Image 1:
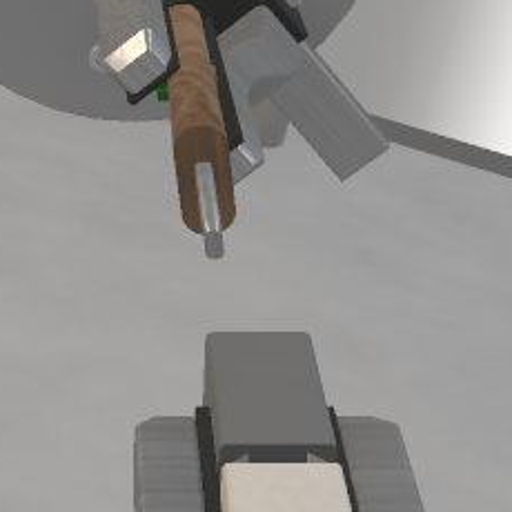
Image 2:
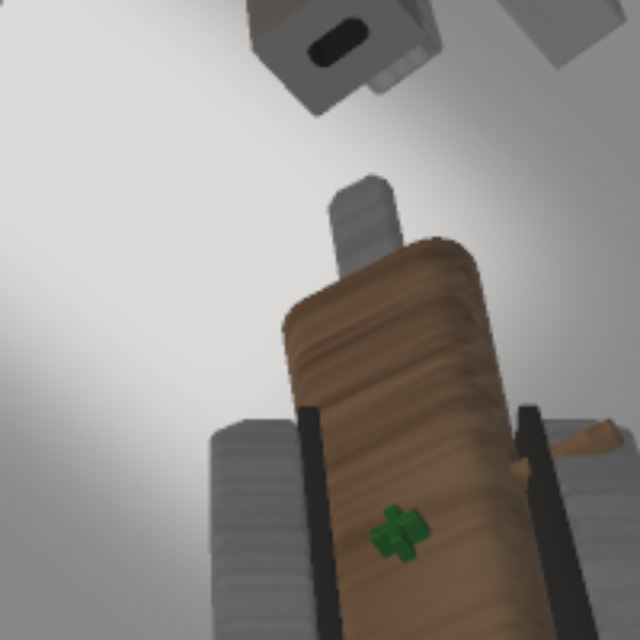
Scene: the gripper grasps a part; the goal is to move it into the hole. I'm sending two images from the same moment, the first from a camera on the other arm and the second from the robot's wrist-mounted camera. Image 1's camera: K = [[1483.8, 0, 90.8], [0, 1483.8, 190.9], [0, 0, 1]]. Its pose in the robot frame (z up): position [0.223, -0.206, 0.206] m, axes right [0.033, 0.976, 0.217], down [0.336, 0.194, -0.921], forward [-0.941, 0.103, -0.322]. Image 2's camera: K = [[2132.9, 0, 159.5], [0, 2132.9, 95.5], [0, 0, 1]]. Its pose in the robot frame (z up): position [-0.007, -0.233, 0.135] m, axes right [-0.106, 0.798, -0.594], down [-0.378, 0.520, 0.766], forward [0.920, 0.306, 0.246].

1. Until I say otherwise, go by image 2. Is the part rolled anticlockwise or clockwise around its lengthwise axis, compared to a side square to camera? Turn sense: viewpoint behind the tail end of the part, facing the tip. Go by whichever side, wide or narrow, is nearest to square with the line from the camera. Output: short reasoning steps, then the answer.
Across its tip, its midline runs from [337, 200] to [379, 179]
Square to the camera, that would run from [335, 194] to [382, 185]
So it's rolled about 20° anticlockwise
Answer: anticlockwise
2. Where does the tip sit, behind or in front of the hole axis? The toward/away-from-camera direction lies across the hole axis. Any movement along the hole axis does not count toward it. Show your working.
Image 2: tip at [358, 189], hole at [338, 42]
Image 1: tip at [214, 245], hole at [255, 389]
Let g be the gap along the axis, d the offset away from image 2's camera, and s the offset to the right in image 2
s ≈ -0.5 mm
In image 2 it looks 8.8 mm out along the axis: 0.47 g + 0.88 d = 8.8
In image 1 it looks -1.4 mm across the axis (right is positive): 0.95 d + 0.31 s = -1.4
Solving: g = 21.2 mm, d = -1.3 mm
Answer: in front
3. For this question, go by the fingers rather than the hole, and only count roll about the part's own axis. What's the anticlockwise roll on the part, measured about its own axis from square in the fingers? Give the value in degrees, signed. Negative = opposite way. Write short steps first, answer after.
Across its tip, its midline runs from [337, 200] to [379, 179]
Square in the fingers, that would run from [334, 190] to [382, 189]
So it's rolled about 32° anticlockwise
Answer: 32
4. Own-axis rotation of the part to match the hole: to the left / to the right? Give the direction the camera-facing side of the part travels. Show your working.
Across its tip, its midline runs from [337, 200] to [379, 179]
Matched to the hole, that would run from [339, 203] to [377, 176]
So it's rolled about 8° to the right
Answer: left
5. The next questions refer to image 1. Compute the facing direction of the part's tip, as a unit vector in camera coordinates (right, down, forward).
[0.00, 0.47, -0.88]
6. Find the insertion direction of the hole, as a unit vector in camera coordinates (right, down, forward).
[0.00, 0.47, -0.88]
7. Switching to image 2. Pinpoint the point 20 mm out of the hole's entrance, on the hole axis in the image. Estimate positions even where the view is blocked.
[368, 197]
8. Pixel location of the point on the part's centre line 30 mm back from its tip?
[421, 525]
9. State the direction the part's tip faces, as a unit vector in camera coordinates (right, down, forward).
[-0.02, -0.49, 0.87]
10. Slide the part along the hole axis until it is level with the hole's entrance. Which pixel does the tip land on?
[328, 26]
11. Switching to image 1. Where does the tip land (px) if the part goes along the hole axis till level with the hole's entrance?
[235, 391]
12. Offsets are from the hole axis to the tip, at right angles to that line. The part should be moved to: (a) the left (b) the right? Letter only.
b
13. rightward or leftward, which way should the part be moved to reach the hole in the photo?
rightward
